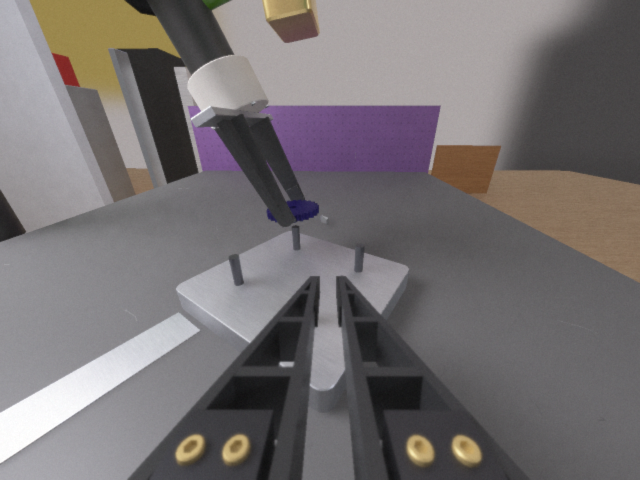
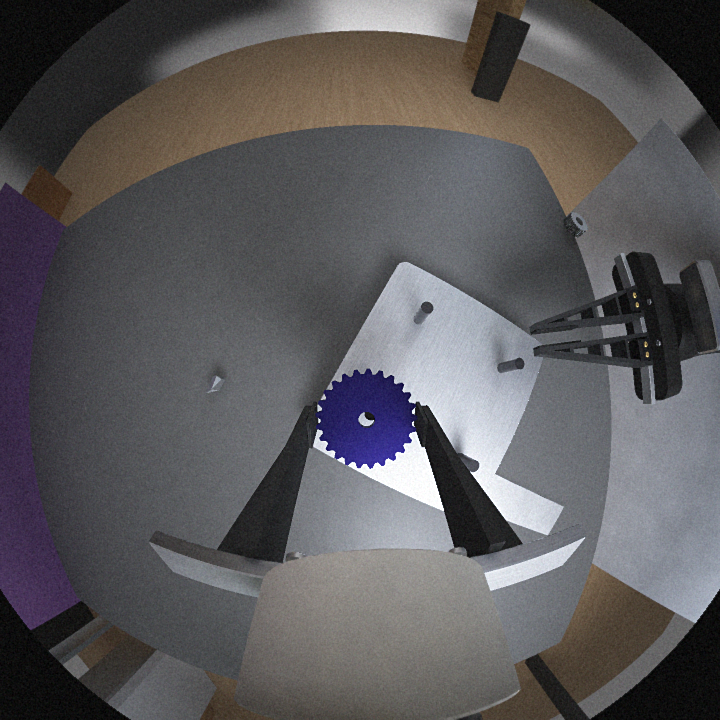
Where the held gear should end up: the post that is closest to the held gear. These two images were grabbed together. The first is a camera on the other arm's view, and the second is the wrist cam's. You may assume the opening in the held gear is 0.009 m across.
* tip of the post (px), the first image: (295, 226)
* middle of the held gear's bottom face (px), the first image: (293, 213)
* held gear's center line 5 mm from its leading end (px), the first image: (293, 209)
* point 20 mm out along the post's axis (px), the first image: (294, 209)
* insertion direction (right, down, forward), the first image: [0.00, 0.89, 0.45]
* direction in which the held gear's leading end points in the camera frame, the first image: [0.06, 0.89, 0.45]
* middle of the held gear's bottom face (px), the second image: (366, 418)
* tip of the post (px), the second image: (371, 413)
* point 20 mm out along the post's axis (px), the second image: (372, 415)
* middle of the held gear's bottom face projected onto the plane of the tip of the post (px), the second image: (365, 416)
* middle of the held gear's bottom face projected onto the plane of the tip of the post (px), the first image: (294, 225)
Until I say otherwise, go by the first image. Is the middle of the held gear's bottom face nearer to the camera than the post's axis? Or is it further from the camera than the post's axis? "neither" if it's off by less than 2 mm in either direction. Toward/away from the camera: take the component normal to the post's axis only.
further
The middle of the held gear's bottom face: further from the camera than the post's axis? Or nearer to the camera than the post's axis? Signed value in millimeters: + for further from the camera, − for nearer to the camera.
3.8
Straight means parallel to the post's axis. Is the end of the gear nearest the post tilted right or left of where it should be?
right
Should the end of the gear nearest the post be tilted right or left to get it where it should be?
left
